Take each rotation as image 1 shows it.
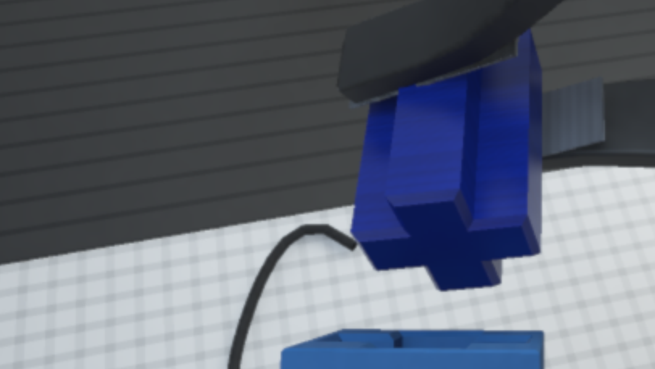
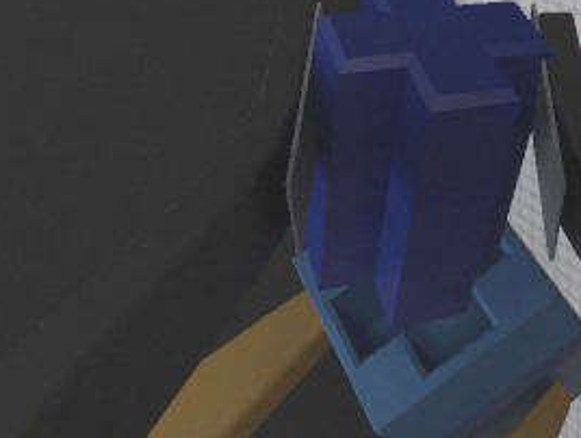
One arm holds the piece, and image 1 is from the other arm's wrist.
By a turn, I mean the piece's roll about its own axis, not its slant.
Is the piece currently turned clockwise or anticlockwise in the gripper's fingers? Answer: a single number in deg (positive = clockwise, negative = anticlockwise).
19
